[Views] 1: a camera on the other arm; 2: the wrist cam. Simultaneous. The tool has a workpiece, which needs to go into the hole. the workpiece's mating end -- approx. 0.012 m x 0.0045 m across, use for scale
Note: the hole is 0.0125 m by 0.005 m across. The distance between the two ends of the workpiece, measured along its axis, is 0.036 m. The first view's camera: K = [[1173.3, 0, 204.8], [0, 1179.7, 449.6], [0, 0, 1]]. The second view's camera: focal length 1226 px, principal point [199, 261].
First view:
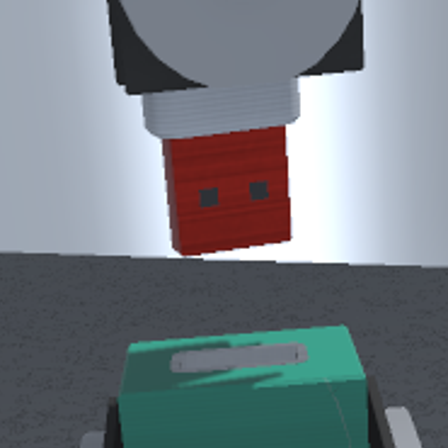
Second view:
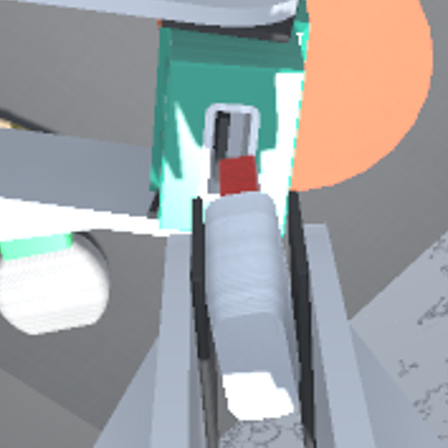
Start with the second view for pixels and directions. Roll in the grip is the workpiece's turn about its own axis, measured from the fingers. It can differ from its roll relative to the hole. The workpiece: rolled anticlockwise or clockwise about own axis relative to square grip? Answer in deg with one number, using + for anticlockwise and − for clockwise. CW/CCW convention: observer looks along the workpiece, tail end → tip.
6

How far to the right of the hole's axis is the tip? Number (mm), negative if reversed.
1.7

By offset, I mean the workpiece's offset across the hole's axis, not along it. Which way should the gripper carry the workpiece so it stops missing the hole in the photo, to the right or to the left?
It should carry it to the left.

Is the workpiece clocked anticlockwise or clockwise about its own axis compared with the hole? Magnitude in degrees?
15° anticlockwise

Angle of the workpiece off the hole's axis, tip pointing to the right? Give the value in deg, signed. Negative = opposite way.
0

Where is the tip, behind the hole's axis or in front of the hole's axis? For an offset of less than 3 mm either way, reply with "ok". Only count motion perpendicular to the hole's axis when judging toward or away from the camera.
ok

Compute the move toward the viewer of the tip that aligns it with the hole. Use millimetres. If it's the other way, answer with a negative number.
0.5
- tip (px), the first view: [232, 245]
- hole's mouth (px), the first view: [239, 357]
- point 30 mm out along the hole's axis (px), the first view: [215, 63]
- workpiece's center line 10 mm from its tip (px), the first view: [224, 147]
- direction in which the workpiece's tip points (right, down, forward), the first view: [0.09, 0.92, 0.39]
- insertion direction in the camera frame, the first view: [0.09, 0.92, 0.39]
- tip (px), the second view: [244, 198]
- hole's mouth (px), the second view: [228, 154]
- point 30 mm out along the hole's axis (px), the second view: [234, 273]
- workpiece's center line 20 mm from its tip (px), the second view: [250, 284]
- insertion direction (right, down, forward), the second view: [0.00, -0.52, 0.85]
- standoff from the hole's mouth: 11.7 mm
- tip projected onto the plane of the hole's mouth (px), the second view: [241, 156]
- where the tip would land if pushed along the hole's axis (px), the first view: [240, 352]

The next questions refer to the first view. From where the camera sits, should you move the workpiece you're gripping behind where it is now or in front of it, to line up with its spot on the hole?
In front
